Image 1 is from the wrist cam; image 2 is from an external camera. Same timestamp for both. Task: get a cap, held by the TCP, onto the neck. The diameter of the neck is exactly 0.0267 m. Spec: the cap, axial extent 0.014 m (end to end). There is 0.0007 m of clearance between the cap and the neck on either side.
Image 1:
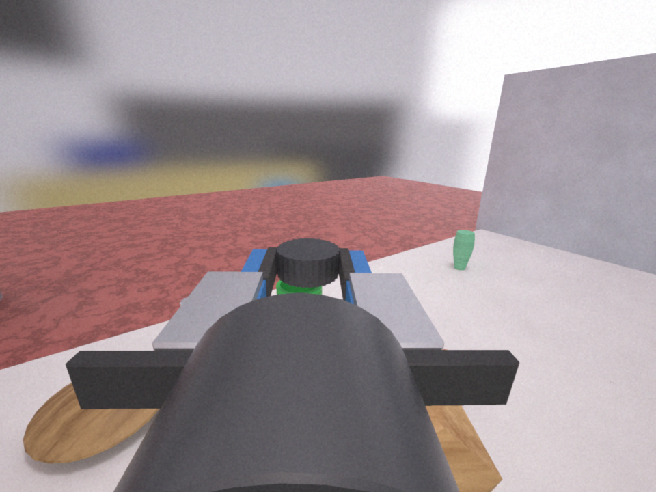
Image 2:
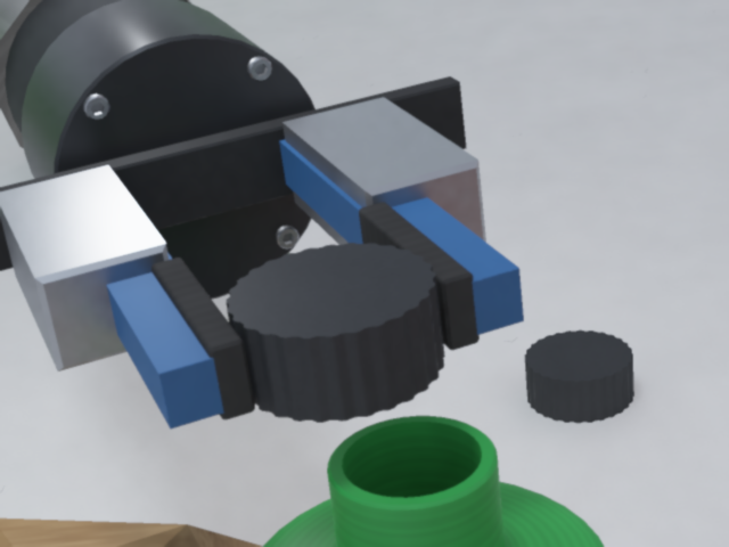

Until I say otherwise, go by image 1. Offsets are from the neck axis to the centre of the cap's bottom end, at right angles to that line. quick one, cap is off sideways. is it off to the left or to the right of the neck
to the right

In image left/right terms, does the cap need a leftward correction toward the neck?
Yes

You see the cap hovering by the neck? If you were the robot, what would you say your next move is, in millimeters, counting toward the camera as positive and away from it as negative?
-11.9 mm
